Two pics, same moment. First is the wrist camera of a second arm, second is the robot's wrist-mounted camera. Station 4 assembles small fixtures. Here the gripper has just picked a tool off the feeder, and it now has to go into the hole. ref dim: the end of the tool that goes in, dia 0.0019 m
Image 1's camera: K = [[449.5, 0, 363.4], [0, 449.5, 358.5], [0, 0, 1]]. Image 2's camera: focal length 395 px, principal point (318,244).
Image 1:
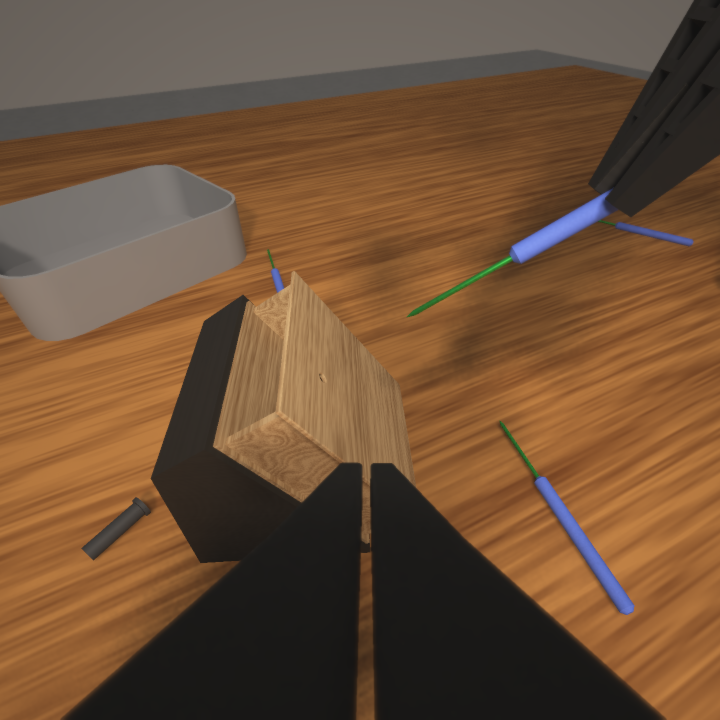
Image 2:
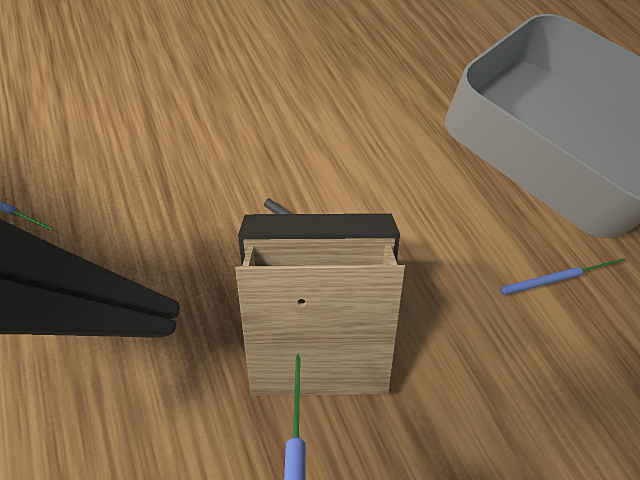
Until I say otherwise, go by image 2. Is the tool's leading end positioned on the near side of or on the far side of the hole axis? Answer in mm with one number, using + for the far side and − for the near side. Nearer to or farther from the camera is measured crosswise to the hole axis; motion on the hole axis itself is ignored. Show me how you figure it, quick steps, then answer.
Image 2: tip at (298,352), hole at (301,302)
Image 1: tip at (406,317), hole at (322,378)
Let g be the gap along the axis, d the offset away from image 2's camera, and s the offset to the right in image 2
s ≈ -0.8 mm
In image 2 it looks 20.1 mm out along the axis: 0.61 g + 0.79 d = 20.1
In image 1 it looks 34.7 mm out along the axis: 0.9 g + 0.25 d + 0.36 s = 34.7
Solving: g = 40.5 mm, d = -5.8 mm
So: -5.8
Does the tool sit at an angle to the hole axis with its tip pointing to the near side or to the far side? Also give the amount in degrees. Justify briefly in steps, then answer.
Tip at (298,352)
30 mm back along its center line: (296,418)
If it were straight, that would be at (295,418)
The difference has a component of 0.0 px to the far side
At about 1.94 px/mm, that's 0.0 / 1.94 = 0.0 mm
Its back end leans asin(0.0 / 30) = 0° that way
So: 0°
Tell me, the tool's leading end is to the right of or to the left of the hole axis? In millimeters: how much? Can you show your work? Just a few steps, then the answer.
Tip at (298,352), hole at (301,302)
Gap along the axis ≈ 40.6 mm
Pushed straight in, it lands at (300,292)
Its miss has a component of 1.6 px left
Scale that way ≈ 2.02 px/mm
Offset = 1.6 / 2.02 = 0.8 mm
So: 0.8 mm left
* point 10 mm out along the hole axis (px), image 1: (344,366)
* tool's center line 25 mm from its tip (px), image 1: (473,279)
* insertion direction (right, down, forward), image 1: [-0.83, 0.45, 0.34]
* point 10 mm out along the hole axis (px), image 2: (301,315)
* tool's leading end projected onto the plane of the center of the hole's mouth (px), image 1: (312,369)
